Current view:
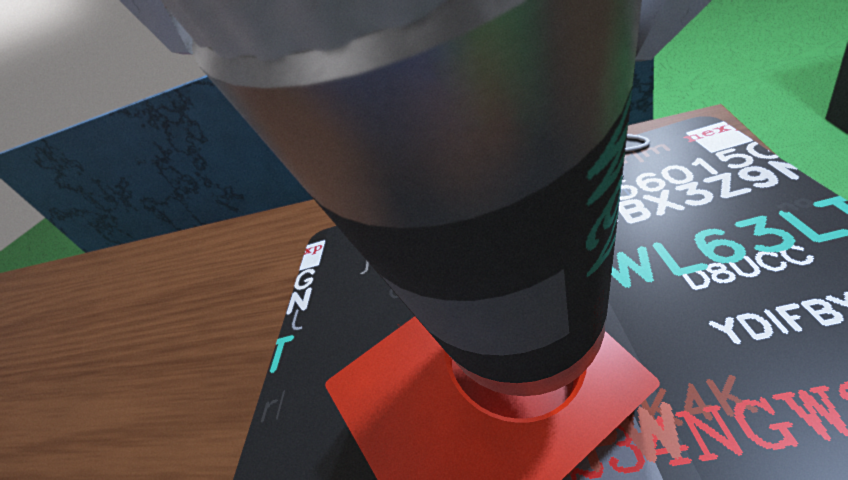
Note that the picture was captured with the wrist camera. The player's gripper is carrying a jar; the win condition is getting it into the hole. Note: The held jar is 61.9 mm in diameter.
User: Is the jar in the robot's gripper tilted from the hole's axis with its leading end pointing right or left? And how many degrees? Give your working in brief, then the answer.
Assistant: Leading end at [519, 314]
50 mm back along its center line: [497, 248]
If it were straight, that would be at [529, 243]
The difference has a component of 30.8 px left
At about 3.51 px/mm, that's 30.8 / 3.51 = 8.8 mm
Its back end leans asin(8.8 / 50) = 10° that way, so its leading end points right
So: Right, 10°

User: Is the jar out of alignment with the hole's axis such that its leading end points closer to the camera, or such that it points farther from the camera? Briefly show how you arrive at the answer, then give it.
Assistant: Leading end at [519, 314]
50 mm back along its center line: [497, 248]
If it were straight, that would be at [529, 243]
The difference has a component of 7.8 px closer to the camera
At about 2.86 px/mm, that's 7.8 / 2.86 = 2.7 mm
Its back end leans asin(2.7 / 50) = 3° that way, so its leading end points farther from the camera
So: Farther

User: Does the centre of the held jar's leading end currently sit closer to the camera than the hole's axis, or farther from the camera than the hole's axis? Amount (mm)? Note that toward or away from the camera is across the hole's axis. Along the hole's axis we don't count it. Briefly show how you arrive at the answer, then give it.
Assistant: Leading end at [519, 314], hole at [513, 347]
Gap along the axis ≈ 42.7 mm
Pushed straight in, it lands at [513, 351]
Its miss has a component of 3.8 px closer to the camera
Scale that way ≈ 2.02 px/mm
Offset = 3.8 / 2.02 = 1.9 mm
So: Closer, 1.9 mm

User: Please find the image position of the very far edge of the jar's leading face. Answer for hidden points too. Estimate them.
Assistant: [527, 251]

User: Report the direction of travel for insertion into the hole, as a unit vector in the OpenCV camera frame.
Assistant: [0.13, 0.56, 0.82]

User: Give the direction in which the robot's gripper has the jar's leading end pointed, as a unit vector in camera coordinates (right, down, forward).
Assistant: [0.31, 0.53, 0.79]

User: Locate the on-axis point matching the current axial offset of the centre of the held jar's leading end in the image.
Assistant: [518, 310]
